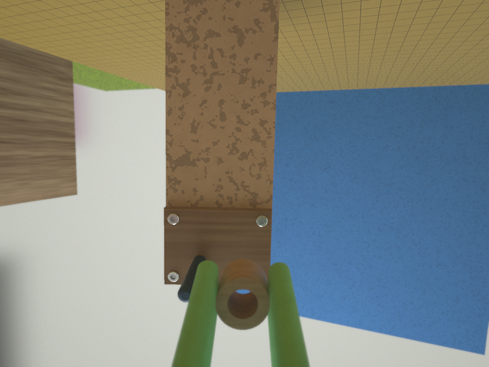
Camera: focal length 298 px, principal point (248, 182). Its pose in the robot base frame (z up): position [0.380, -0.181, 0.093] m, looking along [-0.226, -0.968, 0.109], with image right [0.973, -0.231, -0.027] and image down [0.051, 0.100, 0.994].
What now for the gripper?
Shift the gripped spacer 2.11 cm left and 1.46 cm away from the camera. Then push it straight on.
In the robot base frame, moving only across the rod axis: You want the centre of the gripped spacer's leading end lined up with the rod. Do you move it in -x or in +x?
-x
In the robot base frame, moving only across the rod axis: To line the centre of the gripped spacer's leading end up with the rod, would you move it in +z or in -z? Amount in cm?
+z, 0.99 cm
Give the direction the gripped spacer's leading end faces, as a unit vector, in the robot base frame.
[-0.24, -0.97, 0.00]
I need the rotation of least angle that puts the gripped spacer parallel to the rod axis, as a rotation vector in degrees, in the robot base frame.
[0, 0, 0]
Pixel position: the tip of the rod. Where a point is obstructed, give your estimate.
(185, 296)
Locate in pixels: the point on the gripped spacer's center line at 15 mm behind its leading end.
(242, 300)
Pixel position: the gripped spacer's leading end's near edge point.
(248, 259)
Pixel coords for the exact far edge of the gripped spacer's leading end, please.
(237, 302)
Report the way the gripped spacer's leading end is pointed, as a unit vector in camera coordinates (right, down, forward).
[-0.01, -0.11, 0.99]
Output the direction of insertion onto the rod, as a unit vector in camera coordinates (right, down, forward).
[-0.01, -0.11, 0.99]
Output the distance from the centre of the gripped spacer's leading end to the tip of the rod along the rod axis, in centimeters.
0.62 cm
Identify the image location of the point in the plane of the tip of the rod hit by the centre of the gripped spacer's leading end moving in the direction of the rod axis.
(243, 274)
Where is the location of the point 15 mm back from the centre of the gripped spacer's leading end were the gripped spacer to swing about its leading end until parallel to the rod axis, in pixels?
(242, 300)
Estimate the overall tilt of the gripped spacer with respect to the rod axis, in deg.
0°
